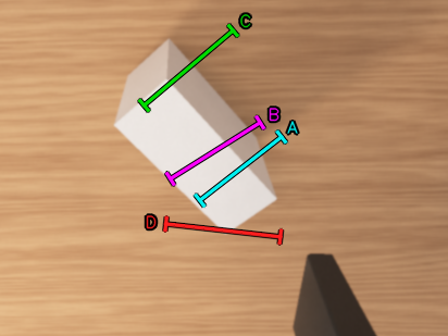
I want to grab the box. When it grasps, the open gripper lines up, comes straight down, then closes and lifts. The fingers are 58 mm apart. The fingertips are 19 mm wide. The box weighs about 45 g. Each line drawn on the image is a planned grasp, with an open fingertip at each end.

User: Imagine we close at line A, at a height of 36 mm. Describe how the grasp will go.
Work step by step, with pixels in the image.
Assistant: Open fingertips: (199, 200) and (281, 136)
Way in: clear.
The fingers overlap it by 36 mm from their tips.
Width at the pads: 31 mm
Once gripped, the pads press on it head-on.
Weight: about 45 g
Center of mass: (196, 132), 35 mm horizontally from the middle of where it's gripped
The pads can hold that.
Answer: It's held firmly, and lifts cleanly.
